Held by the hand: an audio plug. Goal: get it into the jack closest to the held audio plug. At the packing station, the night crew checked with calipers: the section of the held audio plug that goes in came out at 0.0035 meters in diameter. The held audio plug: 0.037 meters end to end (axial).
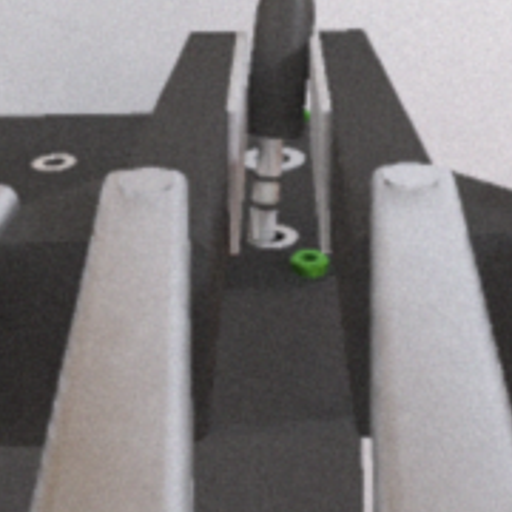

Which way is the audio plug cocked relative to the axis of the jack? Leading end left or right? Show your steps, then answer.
Leading end at (260,239)
30 mm back along its center line: (285,12)
If it were straight, that would be at (258,14)
The difference has a component of 27.9 px right
At about 7.3 px/mm, that's 27.9 / 7.3 = 3.8 mm
Its back end leans asin(3.8 / 30) = 7° that way, so its leading end points left
Final answer: left
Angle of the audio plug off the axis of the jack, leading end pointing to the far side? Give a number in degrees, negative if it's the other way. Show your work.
If it were straight, the audio plug would be seen about 67° from end-on
It's seen about 73° from end-on
Its back end leans 73 - 67 = 6° to the far side, so its leading end points to the near side
Final answer: -6
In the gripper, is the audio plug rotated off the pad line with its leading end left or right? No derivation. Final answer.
left
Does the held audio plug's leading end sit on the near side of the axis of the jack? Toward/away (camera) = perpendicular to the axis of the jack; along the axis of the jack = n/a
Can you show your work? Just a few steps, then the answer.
Leading end at (260,239), jack at (272,236)
Gap along the axis ≈ 0.3 mm
Pushed straight in, it lands at (260,242)
Its miss has a component of 5.6 px to the near side
Scale that way ≈ 3.22 px/mm
Offset = 5.6 / 3.22 = 1.7 mm
Final answer: yes
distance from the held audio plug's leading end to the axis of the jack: 2.3 mm
